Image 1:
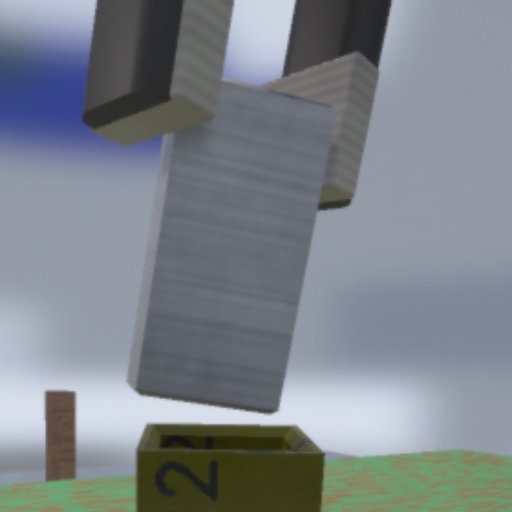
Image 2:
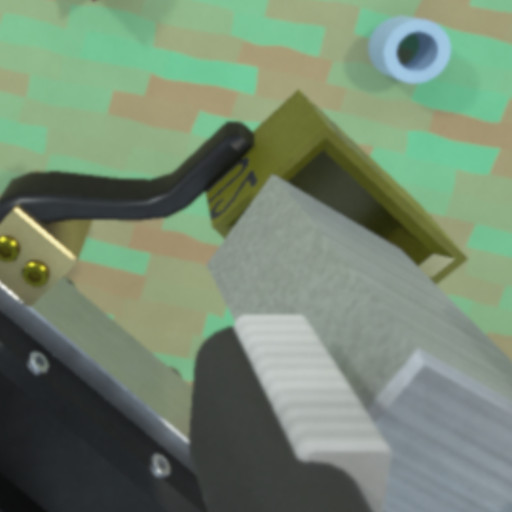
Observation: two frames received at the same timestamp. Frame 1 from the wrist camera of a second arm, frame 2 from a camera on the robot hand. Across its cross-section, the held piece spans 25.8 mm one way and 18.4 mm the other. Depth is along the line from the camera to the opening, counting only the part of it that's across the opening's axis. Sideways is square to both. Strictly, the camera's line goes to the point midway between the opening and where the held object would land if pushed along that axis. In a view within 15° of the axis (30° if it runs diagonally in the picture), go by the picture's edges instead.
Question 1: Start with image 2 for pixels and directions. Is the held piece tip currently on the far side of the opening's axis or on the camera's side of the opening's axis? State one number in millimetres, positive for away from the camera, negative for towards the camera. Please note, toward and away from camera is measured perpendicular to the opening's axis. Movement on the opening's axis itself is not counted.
-4

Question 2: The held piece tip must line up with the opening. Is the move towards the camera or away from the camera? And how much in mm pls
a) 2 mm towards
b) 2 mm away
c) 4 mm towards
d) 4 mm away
d

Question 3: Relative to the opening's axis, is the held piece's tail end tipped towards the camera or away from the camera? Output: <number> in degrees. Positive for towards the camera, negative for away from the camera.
-7

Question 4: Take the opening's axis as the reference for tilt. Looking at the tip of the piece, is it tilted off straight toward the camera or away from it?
Toward

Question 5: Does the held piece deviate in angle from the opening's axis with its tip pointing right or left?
left

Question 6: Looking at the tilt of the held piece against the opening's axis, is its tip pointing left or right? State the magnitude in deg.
left, 7°

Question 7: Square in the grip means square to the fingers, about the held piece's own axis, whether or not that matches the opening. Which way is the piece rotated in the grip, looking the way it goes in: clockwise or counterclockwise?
clockwise

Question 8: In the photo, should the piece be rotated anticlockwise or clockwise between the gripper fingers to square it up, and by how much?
It should be rotated 31° anticlockwise between the fingers.

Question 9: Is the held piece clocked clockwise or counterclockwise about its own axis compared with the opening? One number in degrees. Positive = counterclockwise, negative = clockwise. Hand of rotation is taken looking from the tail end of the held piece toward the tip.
11

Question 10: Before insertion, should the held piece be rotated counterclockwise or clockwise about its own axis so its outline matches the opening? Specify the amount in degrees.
clockwise, 11°

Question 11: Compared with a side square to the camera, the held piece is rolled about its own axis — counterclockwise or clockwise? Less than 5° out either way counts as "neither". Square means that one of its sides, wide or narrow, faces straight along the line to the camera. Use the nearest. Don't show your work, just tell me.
counterclockwise
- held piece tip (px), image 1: [196, 400]
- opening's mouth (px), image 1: [225, 436]
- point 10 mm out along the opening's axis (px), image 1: [226, 386]
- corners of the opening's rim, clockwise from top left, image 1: [161, 426], [283, 428], [301, 448], [156, 446]
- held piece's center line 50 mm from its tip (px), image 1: [244, 121]
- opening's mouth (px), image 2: [337, 243]
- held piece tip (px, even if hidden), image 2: [301, 254]
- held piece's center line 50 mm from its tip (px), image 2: [453, 458]
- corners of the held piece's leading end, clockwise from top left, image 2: [272, 179], [391, 249], [329, 326], [213, 260]
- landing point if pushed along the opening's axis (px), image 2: [294, 236]
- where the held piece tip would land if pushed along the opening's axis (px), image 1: [195, 440]

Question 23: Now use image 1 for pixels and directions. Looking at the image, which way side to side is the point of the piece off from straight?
Left
